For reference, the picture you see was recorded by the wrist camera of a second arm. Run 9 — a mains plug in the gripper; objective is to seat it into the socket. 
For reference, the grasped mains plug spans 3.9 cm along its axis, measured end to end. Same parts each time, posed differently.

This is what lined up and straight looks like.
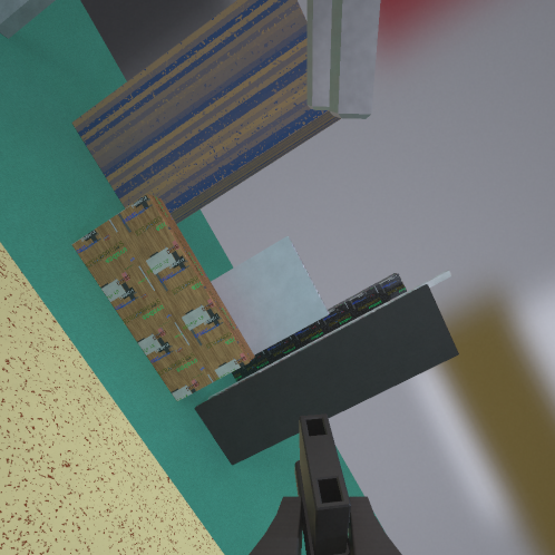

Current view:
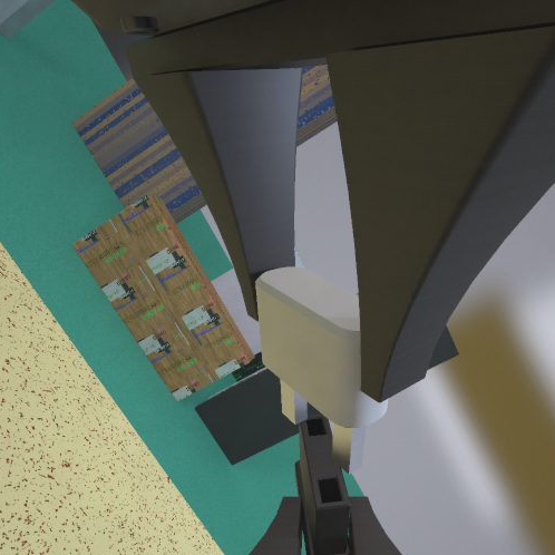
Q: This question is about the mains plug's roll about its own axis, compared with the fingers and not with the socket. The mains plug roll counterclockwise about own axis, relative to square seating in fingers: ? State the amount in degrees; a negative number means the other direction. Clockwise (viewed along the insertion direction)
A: 0
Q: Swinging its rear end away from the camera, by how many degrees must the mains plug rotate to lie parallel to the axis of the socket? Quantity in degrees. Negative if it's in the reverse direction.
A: 0
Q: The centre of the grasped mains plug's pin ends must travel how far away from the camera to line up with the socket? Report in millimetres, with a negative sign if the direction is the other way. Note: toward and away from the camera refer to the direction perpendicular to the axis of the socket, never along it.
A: -5.4
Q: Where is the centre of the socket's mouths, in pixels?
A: [322, 454]

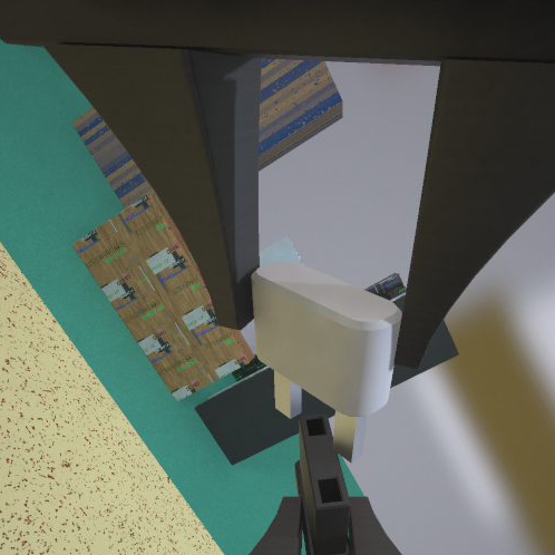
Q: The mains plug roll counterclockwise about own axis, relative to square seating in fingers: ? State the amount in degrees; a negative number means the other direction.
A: -25
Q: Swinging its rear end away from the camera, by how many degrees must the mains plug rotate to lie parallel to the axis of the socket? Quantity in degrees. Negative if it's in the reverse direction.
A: 1
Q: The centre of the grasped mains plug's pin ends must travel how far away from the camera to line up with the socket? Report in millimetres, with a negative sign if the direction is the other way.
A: -7.8
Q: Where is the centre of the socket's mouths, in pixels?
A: [322, 454]

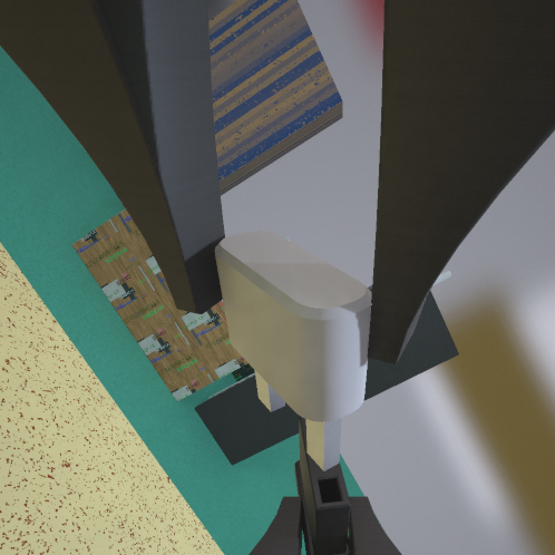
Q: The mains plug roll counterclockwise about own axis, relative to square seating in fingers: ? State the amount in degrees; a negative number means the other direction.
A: -31
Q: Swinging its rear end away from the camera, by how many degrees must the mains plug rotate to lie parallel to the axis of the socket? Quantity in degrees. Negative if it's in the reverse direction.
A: 4
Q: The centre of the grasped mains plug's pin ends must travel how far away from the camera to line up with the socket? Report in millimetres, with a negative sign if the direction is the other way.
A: 1.3
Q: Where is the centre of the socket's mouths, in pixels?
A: [322, 454]

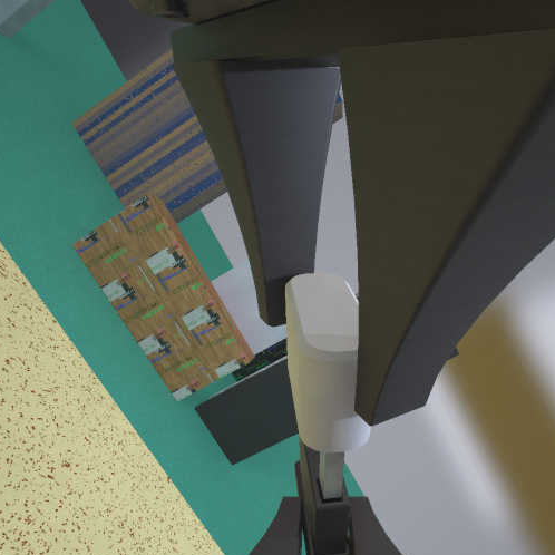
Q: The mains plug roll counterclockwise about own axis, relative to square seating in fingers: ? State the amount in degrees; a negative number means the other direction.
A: -21
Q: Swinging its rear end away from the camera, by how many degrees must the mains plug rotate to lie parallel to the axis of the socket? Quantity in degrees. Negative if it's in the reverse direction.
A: 0
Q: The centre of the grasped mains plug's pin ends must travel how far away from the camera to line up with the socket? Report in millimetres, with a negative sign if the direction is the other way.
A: 0.0
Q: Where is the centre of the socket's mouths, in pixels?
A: [322, 454]

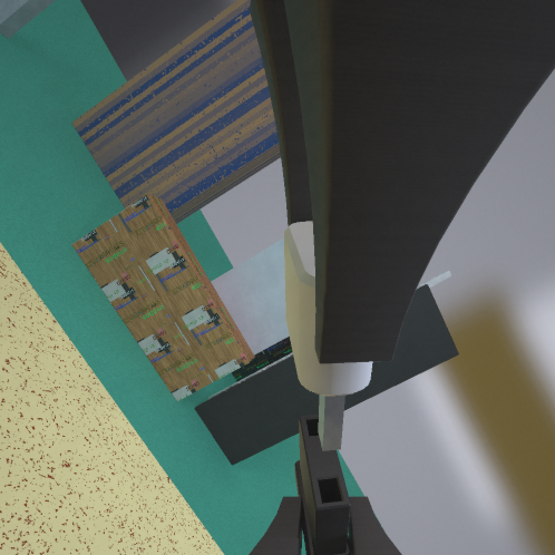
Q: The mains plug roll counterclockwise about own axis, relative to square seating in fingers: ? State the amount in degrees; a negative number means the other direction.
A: 0
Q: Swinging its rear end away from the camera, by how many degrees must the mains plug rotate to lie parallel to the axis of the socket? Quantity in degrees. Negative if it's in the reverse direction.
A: 0
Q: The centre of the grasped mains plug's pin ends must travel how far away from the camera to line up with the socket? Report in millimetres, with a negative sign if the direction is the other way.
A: -5.1
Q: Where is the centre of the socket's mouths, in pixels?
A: [322, 454]

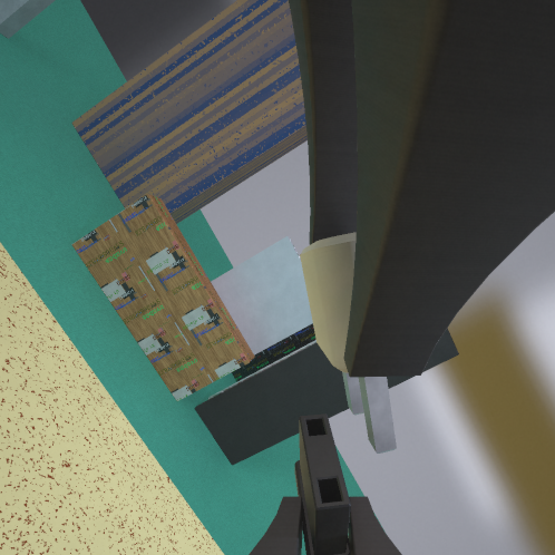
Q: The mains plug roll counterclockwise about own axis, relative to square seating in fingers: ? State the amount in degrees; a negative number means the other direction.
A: 3
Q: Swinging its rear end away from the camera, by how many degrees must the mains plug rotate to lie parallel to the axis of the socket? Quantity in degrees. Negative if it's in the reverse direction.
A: -17
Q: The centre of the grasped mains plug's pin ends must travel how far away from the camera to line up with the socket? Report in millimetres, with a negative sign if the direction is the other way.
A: 2.5
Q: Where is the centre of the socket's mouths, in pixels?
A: [322, 454]

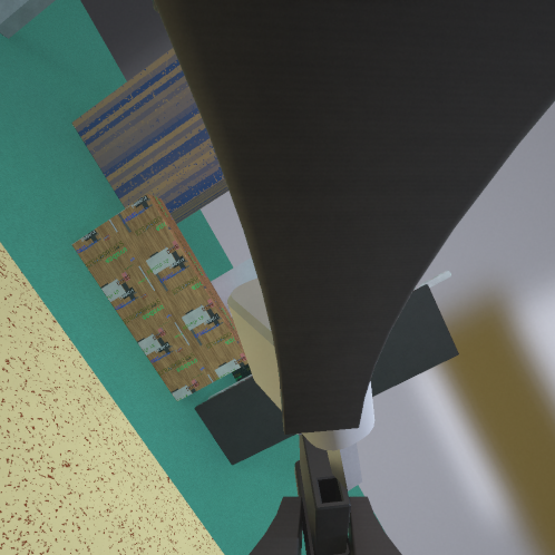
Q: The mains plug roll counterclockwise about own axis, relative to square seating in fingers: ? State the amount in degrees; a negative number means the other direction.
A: 23
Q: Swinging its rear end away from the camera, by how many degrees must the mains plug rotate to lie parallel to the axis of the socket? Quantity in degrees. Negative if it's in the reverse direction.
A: 4
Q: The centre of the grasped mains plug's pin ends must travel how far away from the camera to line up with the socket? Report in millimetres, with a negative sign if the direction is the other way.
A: 0.1
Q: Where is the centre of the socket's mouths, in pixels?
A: [322, 454]
